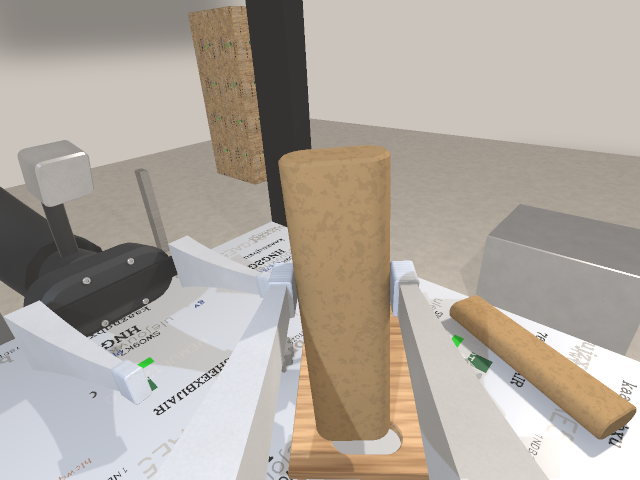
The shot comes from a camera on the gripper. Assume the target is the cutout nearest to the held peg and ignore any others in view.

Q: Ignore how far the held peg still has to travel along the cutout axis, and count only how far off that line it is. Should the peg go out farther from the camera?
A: Yes
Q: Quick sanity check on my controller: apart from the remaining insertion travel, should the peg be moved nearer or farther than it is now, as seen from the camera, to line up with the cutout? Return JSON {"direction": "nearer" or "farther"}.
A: {"direction": "farther"}
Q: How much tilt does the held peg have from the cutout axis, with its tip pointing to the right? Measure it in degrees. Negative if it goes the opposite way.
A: 2
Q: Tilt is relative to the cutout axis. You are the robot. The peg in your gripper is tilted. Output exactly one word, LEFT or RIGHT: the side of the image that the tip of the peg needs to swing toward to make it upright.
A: LEFT
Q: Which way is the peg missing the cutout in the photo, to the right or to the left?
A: It's missing it to the left.
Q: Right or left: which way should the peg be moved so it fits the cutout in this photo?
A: right
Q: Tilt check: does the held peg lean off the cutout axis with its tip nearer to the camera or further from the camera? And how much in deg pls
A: 0 degrees
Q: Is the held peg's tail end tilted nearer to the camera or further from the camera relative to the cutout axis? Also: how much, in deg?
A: 0 degrees
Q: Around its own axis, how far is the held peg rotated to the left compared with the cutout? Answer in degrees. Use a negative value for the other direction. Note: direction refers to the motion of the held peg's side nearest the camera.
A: 0
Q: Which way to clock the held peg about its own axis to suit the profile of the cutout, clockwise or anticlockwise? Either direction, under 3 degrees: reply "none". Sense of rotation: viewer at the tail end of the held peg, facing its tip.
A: none
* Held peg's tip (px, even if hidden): (352, 424)
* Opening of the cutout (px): (365, 436)
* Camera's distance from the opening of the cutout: 23.3 cm
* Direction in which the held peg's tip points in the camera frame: [0.09, 0.88, 0.47]
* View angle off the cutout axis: 34 degrees
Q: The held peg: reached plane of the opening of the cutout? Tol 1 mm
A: No
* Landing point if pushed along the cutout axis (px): (352, 444)
